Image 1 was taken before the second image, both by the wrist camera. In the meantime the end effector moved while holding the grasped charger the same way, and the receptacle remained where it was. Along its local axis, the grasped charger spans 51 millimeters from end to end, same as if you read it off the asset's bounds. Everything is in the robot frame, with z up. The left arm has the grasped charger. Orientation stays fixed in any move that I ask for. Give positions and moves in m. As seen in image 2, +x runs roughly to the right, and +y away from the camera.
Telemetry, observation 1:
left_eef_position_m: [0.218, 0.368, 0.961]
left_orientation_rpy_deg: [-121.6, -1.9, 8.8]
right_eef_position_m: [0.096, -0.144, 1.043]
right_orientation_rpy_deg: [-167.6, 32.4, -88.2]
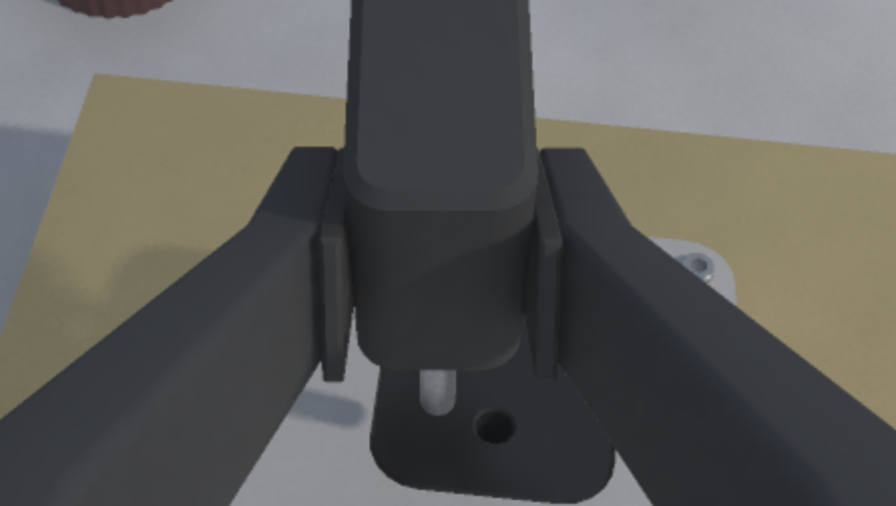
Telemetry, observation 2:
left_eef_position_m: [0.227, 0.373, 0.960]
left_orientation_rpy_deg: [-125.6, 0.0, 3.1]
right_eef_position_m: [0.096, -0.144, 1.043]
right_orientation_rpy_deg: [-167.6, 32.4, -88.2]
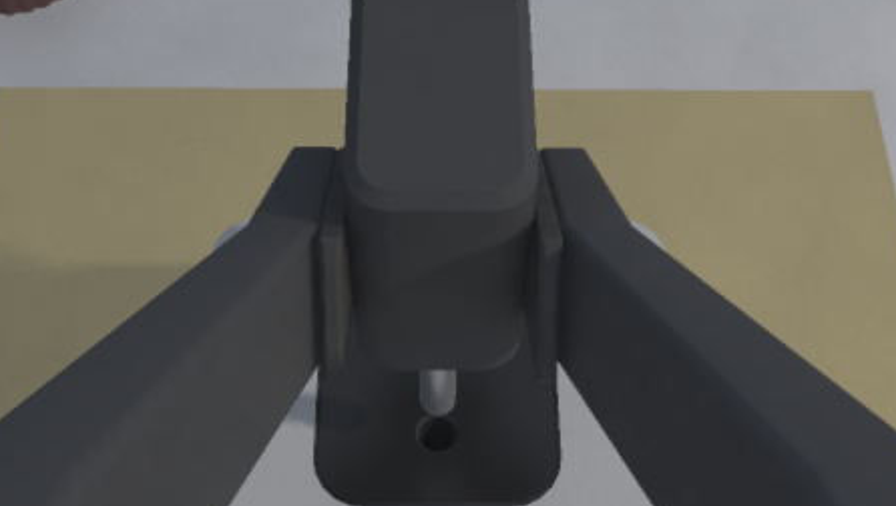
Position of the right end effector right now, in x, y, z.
[0.096, -0.144, 1.043]

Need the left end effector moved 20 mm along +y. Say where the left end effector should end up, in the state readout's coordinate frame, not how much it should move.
[0.227, 0.393, 0.960]
